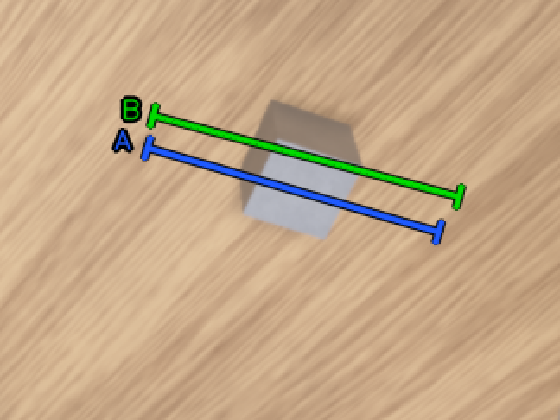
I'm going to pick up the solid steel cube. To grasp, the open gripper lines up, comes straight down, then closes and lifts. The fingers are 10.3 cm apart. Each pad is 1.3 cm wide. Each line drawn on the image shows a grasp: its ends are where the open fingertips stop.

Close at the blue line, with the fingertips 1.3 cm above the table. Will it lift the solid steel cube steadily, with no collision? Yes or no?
Yes
